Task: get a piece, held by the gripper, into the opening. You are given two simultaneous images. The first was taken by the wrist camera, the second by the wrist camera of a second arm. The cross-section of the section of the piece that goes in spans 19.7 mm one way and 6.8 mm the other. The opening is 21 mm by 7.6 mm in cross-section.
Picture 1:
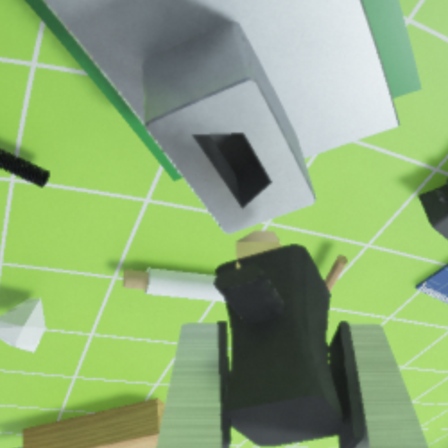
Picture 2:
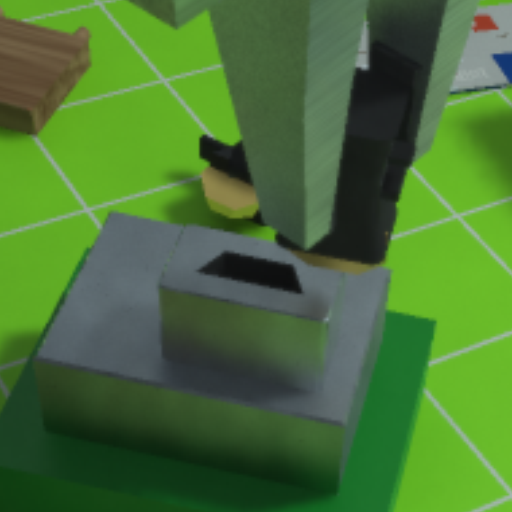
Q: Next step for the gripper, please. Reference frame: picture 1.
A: Swing the piece's tail end 4.7° right, pivoting on its tip. Move the piece 3.0 mm left and 15.0 mm towards the camera. Then slide it straight in.
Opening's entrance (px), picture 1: (238, 166)
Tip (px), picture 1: (271, 242)
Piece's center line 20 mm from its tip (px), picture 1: (280, 337)
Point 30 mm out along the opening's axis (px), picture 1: (266, 314)
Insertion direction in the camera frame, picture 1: [-0.08, -0.87, 0.48]
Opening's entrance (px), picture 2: (254, 270)
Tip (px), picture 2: (334, 263)
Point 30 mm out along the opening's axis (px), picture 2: (258, 129)
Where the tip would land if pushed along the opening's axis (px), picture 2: (332, 289)
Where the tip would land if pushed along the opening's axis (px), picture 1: (266, 218)

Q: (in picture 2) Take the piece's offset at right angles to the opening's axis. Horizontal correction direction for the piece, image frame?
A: left

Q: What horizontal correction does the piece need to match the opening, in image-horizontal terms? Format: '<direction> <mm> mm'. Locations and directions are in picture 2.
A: left 14.8 mm
